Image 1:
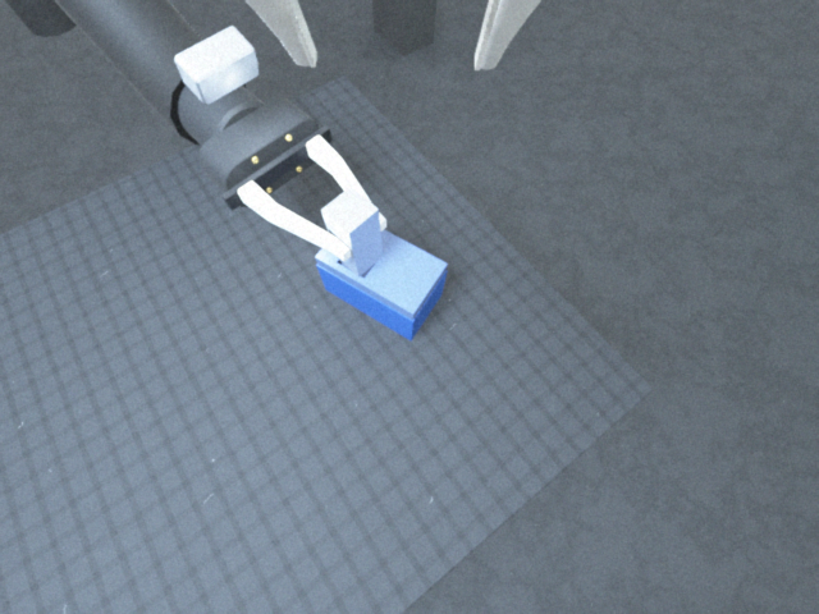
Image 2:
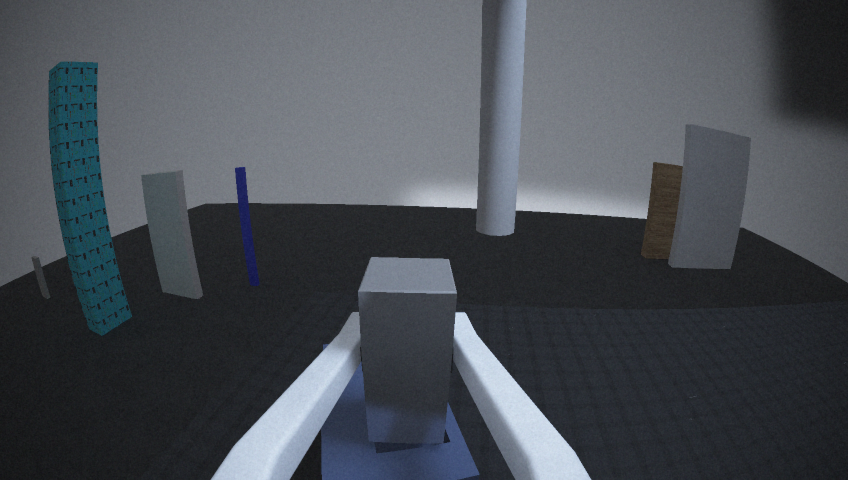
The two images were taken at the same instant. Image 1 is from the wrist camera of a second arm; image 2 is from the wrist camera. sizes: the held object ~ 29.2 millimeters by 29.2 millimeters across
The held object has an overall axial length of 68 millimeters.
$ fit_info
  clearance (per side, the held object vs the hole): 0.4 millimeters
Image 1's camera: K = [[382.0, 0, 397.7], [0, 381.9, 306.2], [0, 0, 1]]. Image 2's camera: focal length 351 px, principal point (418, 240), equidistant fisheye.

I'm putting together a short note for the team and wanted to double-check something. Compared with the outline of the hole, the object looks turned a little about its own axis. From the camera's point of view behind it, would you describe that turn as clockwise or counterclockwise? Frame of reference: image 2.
Clockwise
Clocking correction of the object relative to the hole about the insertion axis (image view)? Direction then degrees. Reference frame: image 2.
CCW 12 deg
